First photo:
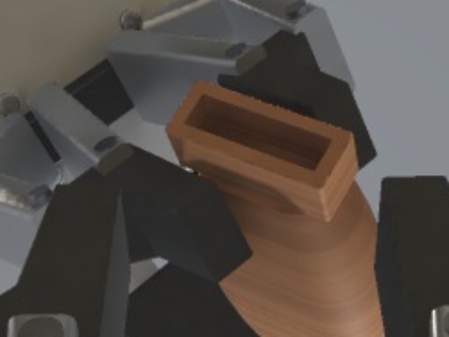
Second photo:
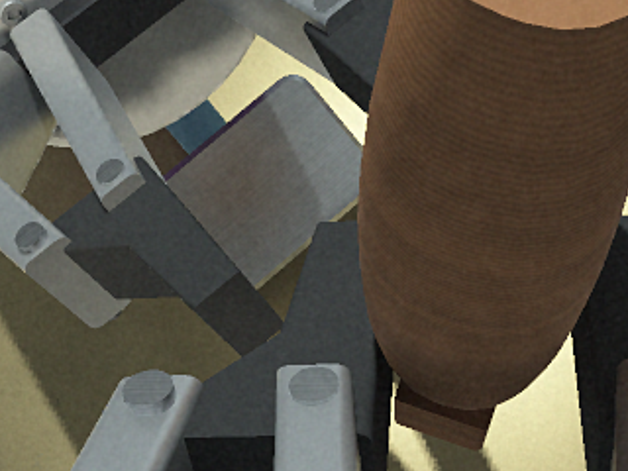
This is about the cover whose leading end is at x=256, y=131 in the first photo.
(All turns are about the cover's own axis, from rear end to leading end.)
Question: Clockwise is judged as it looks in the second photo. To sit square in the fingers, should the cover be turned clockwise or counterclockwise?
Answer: counterclockwise
